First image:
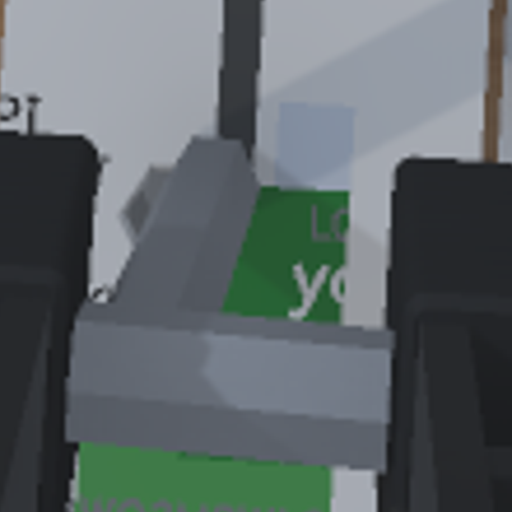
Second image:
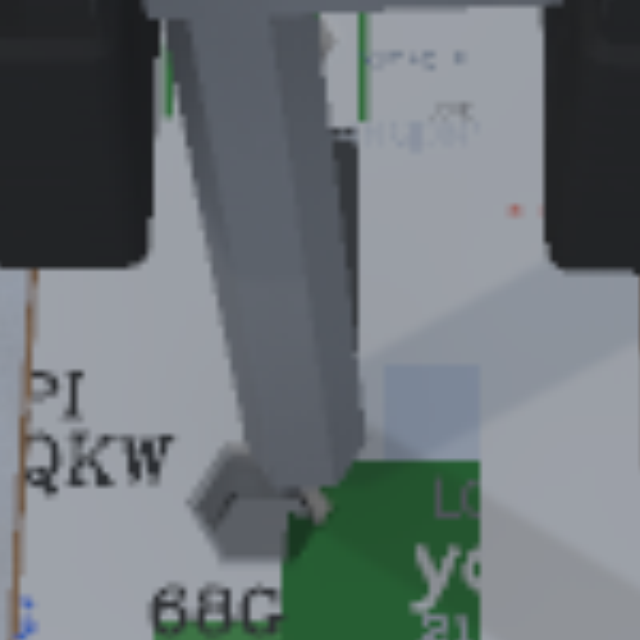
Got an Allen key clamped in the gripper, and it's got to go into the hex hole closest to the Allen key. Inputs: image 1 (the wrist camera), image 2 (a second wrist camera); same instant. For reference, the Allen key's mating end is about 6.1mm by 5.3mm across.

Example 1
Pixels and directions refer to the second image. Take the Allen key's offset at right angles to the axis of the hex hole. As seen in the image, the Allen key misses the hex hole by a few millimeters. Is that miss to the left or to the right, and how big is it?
To the right, 2 mm
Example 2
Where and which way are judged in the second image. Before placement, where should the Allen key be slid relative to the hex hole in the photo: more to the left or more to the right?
It should be slid more to the left.
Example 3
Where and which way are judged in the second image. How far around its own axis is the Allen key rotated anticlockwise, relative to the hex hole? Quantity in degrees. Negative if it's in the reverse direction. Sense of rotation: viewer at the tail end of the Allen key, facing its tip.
0
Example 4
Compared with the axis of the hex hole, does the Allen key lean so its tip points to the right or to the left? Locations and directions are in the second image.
right
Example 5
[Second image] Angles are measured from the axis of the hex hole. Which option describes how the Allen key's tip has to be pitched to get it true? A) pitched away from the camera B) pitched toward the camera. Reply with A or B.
A
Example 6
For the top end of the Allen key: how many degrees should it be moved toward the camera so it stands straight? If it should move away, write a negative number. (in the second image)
+9°
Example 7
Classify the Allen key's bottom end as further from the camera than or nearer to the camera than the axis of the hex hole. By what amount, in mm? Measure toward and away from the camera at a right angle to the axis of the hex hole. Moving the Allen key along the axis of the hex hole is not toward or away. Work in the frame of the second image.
3 mm further
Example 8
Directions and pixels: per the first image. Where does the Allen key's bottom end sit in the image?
(213, 180)
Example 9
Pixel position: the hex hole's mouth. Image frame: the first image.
(177, 220)
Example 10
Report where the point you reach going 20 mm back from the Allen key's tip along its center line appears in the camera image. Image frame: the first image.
(175, 277)
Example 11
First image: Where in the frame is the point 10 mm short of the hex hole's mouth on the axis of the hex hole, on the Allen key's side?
(167, 296)
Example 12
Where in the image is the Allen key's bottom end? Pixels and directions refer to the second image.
(306, 447)
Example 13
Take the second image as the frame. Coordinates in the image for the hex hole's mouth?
(262, 503)
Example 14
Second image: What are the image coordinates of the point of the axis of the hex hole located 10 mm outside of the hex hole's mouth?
(256, 421)
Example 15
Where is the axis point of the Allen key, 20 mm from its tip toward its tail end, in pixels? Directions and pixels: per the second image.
(267, 196)
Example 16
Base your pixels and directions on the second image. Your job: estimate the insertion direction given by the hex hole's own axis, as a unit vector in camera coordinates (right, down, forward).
[0.01, 0.30, 0.95]
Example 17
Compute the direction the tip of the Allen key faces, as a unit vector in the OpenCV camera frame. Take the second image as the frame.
[0.08, 0.44, 0.89]
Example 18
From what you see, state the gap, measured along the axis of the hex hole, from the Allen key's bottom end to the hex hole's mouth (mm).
1
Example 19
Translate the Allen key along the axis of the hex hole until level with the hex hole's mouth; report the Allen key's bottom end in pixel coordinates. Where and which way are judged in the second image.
(306, 451)
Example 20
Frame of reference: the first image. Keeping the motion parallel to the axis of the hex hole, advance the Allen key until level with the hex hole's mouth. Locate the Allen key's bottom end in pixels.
(214, 176)
